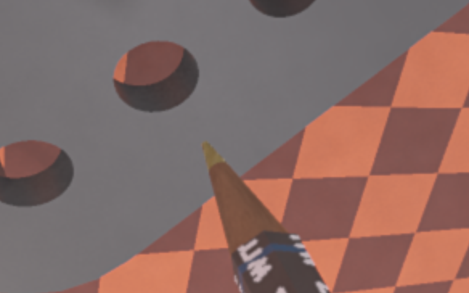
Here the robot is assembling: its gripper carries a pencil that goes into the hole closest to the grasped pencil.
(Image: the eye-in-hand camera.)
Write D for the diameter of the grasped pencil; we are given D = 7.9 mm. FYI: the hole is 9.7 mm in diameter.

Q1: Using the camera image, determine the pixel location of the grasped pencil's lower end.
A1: [205, 143]
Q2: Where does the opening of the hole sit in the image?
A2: [157, 77]
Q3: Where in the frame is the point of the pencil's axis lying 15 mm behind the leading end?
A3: [256, 238]
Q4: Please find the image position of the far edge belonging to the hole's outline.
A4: [174, 107]
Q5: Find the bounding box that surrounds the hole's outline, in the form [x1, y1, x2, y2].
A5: [113, 40, 199, 112]
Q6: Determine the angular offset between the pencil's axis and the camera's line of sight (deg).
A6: 44
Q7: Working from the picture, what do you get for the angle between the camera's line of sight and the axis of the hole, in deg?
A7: 37
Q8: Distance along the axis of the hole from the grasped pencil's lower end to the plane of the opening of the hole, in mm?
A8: 14.2 mm
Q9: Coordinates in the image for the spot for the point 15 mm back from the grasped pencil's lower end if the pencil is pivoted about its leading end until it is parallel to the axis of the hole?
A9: [254, 232]
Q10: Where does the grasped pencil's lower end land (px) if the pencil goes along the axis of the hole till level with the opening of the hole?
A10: [164, 71]
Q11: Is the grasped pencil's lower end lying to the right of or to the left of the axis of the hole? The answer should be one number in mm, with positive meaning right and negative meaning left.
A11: 1.1
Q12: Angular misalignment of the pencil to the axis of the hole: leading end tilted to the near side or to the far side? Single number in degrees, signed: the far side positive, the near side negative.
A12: -3
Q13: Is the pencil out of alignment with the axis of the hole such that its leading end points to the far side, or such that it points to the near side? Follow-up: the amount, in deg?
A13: 3 degrees to the near side
